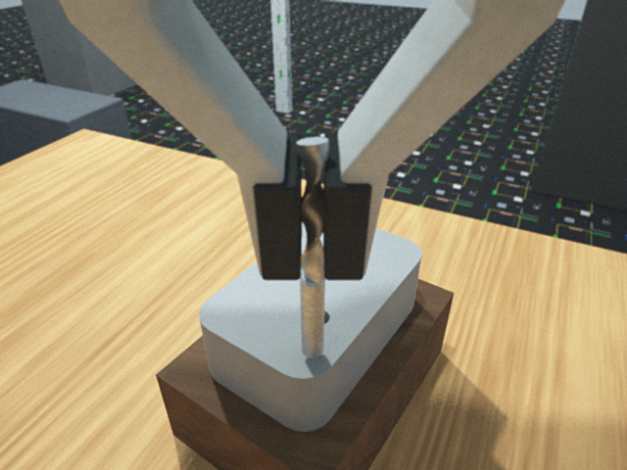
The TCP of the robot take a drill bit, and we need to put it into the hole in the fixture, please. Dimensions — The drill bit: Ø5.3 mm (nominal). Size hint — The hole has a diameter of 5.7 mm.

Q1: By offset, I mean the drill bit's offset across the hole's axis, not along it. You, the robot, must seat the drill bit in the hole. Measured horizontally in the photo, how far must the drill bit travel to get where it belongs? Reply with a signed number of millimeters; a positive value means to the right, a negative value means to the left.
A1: +1.7 mm
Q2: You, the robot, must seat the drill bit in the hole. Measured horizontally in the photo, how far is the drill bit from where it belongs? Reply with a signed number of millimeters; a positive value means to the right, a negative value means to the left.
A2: -1.7 mm
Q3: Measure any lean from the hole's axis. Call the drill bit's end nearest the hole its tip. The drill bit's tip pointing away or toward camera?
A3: away
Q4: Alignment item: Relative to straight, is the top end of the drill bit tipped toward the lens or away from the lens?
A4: The top end is tipped 6° toward the lens.
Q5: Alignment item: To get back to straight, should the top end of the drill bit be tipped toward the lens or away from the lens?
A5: The top end should be tipped 6° away from the lens.
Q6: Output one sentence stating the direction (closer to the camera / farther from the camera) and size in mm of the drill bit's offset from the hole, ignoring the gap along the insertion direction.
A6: The drill bit is 12.6 mm closer to the camera.
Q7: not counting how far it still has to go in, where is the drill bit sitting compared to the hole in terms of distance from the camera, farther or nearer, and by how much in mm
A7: nearer, 12.6 mm
